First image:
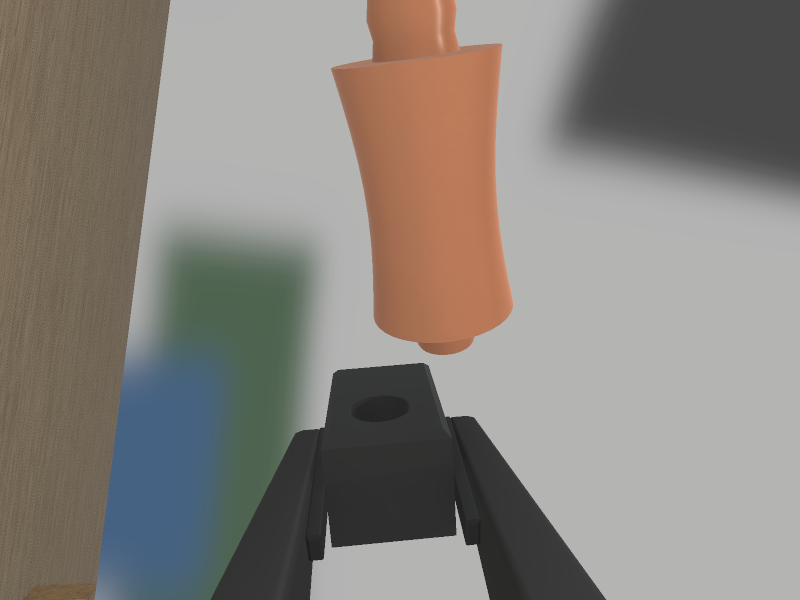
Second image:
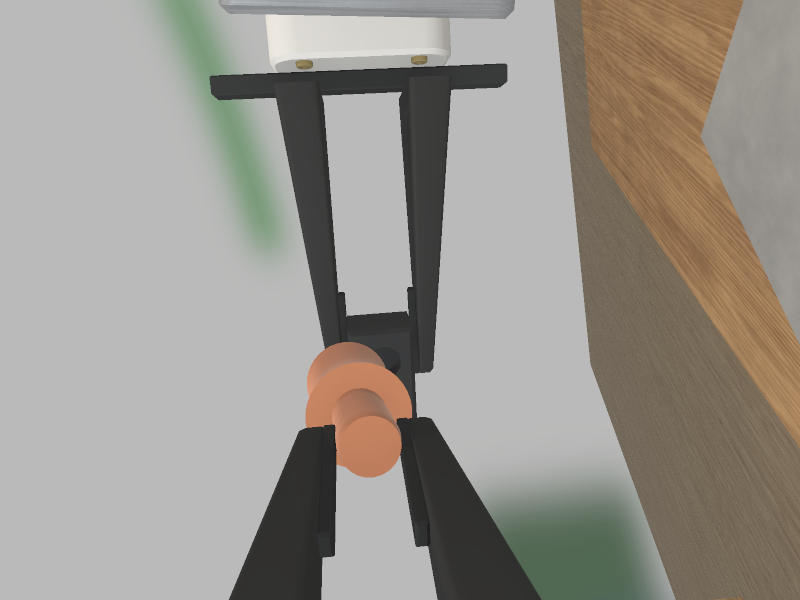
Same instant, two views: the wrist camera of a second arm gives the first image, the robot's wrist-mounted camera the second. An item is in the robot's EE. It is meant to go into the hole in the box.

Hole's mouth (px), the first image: x=379, y=408
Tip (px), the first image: x=445, y=340
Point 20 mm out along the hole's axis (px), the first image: x=371, y=303
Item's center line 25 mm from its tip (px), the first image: x=431, y=205
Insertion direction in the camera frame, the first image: [0.07, 0.97, 0.24]
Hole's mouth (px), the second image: x=384, y=362
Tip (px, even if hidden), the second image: x=346, y=378
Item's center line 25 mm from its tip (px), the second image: x=352, y=395
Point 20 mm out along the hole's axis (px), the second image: x=389, y=387
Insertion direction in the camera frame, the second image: [-0.10, -0.26, 0.96]
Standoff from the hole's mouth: 12.4 mm
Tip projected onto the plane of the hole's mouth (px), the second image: x=346, y=363
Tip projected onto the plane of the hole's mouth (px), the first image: x=448, y=404
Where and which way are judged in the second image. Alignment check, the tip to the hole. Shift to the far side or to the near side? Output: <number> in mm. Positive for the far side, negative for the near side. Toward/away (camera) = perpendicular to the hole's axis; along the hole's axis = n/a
1.2
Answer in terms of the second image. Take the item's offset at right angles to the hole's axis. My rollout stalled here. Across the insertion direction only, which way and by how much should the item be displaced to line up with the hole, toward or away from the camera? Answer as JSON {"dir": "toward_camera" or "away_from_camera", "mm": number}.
{"dir": "away_from_camera", "mm": 1.2}
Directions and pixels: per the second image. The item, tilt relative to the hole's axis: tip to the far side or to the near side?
Far side
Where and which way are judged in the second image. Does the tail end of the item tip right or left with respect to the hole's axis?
Right
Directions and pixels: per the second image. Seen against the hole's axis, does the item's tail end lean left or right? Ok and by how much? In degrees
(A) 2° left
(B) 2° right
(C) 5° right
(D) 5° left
C
